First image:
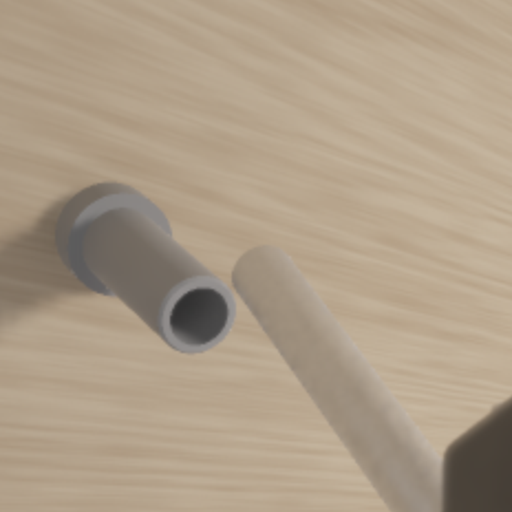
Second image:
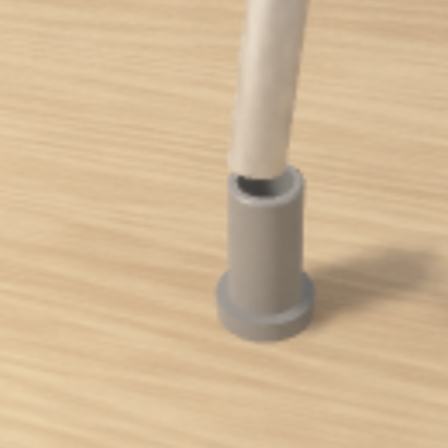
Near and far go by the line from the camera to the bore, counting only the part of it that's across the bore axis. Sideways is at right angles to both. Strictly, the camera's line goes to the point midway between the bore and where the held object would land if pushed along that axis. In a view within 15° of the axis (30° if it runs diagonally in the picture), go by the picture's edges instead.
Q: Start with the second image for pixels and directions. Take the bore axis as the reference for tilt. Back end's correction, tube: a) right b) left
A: b
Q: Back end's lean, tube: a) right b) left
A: a
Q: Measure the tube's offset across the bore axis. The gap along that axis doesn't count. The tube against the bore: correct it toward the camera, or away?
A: away
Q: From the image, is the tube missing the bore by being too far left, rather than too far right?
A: Yes
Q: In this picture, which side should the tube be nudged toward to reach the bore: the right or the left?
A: It should be nudged toward the right.
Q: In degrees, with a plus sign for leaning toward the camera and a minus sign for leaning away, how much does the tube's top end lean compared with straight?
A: -7.6°
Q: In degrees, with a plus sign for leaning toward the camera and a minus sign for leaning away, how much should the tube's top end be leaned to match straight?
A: +7.6°
